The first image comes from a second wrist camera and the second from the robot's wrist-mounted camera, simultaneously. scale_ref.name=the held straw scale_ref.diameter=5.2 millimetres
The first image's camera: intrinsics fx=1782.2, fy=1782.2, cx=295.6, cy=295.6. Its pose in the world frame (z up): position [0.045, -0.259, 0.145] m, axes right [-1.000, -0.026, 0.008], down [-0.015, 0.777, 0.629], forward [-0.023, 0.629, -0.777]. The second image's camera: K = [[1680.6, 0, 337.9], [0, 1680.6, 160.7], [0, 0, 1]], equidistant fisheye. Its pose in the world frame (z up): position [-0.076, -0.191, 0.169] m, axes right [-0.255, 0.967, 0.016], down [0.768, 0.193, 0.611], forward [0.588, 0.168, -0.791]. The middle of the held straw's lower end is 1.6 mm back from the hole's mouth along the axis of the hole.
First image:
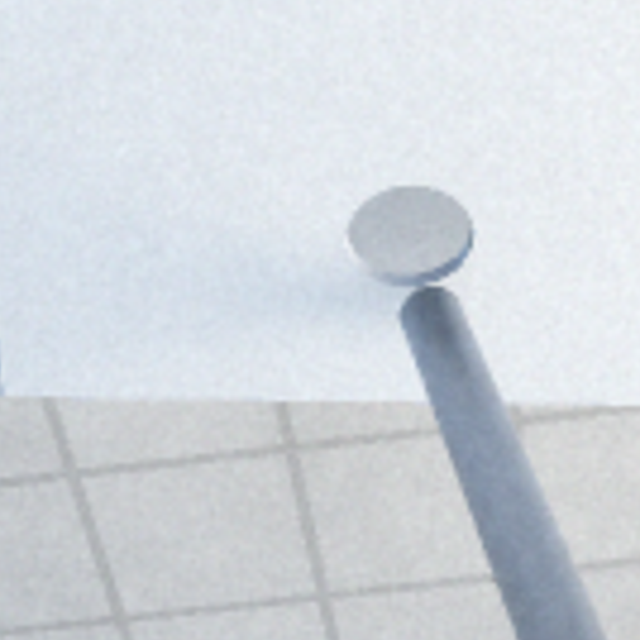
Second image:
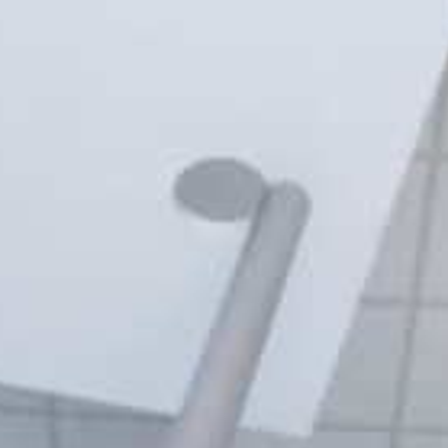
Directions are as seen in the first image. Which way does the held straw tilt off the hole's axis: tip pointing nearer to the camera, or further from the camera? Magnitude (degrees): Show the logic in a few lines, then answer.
Tip at [430, 314]
30 mm back along its center line: [515, 523]
If it were straight, that would be at [460, 593]
The difference has a component of 55.7 px nearer to the camera
At about 10.08 px/mm, that's 55.7 / 10.08 = 5.5 mm
Its back end leans asin(5.5 / 30) = 11° that way, so its tip points further from the camera
Final answer: further, 11 deg
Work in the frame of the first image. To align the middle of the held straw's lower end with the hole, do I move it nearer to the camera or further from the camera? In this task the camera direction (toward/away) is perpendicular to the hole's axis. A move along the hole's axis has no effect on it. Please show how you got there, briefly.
The first image: tip at [430, 314], hole at [410, 237]
The second image: tip at [286, 202], hole at [221, 195]
Let g be the gap along the axis, d the offset away from the first image's camera, and s the offset to the right in the first image
s ≈ 1.0 mm
In the first image it looks 6.4 mm out along the axis: 0.61 g + 0.8 d = 6.4
In the second image it looks 6.8 mm across the axis (right is positive): 1.0 d + 0.02 s = 6.8
Solving: g = 1.6 mm, d = 6.8 mm
Final answer: nearer
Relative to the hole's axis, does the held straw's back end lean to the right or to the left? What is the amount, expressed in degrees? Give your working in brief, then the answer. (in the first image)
Tip at [430, 314]
30 mm back along its center line: [515, 523]
If it were straight, that would be at [460, 593]
The difference has a component of 61.2 px to the right
At about 14.86 px/mm, that's 61.2 / 14.86 = 4.1 mm
Its back end leans asin(4.1 / 30) = 8° that way, so its tip points to the left
Final answer: right, 8 deg
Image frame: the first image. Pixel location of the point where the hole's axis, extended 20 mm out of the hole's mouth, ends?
[426, 407]
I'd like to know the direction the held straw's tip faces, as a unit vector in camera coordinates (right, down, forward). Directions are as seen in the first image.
[-0.12, -0.46, 0.88]
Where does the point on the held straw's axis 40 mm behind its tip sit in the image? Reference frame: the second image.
[201, 437]
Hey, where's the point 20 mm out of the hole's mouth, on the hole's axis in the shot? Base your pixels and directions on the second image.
[213, 326]
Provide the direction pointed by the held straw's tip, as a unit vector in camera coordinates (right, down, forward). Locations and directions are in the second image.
[0.15, -0.47, 0.87]
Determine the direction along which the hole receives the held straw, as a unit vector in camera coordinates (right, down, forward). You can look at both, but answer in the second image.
[-0.02, -0.61, 0.79]
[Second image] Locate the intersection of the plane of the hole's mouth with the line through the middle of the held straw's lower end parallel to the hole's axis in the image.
[286, 193]
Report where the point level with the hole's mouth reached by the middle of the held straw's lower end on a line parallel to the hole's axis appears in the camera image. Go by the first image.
[429, 301]
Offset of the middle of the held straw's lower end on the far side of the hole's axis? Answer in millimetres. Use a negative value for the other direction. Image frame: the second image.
-0.7
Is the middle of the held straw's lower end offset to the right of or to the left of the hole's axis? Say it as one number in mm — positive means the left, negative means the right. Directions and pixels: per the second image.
-6.8
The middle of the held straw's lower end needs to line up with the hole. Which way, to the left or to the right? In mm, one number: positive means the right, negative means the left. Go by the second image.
-6.8
